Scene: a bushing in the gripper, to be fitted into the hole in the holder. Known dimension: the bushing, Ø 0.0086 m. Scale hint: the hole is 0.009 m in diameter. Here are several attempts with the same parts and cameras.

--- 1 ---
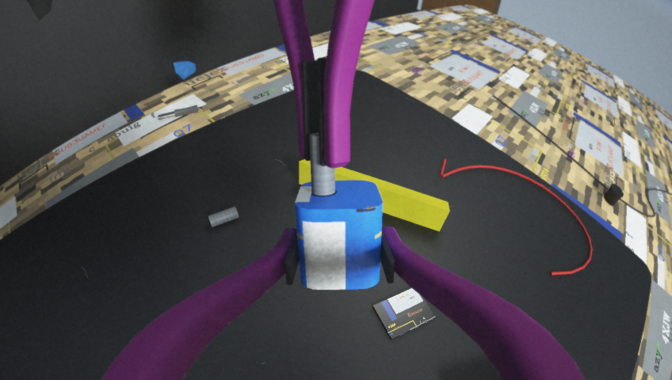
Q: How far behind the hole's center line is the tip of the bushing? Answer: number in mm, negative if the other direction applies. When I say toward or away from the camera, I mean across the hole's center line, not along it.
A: 0.0
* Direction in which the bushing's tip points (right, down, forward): [0.02, 0.95, 0.31]

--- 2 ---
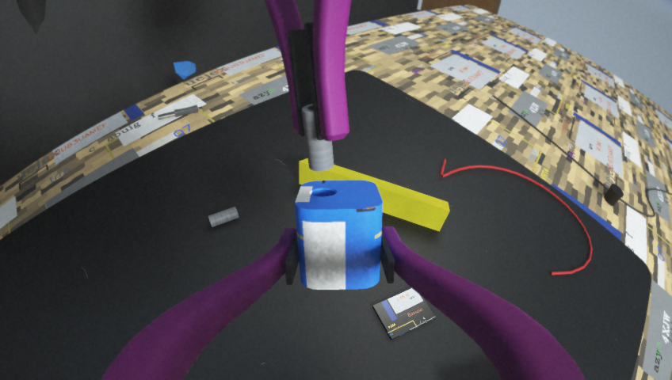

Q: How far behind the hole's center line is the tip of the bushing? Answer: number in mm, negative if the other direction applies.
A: -3.4
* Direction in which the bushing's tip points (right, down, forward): [0.07, 0.83, 0.55]
